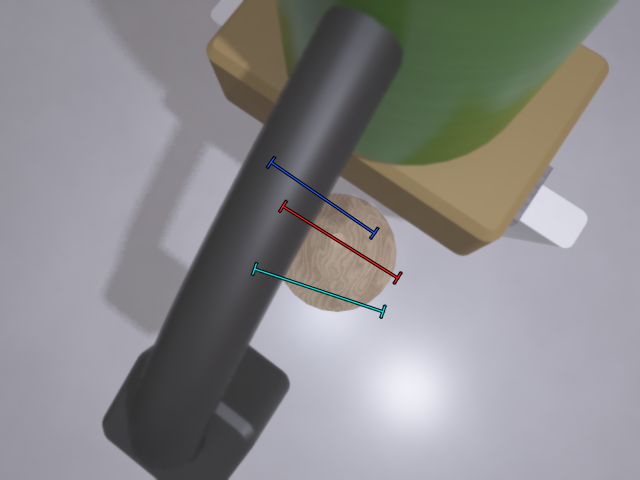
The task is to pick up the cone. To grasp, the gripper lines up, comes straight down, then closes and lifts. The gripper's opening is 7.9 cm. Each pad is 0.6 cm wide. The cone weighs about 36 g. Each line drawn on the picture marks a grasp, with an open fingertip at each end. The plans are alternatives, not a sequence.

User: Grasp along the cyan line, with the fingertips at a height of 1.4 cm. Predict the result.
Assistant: The fingers miss it, and close on air.

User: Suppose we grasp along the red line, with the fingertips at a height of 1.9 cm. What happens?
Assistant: It slips out of the fingers as they lift.

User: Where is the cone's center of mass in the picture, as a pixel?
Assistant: [336, 248]
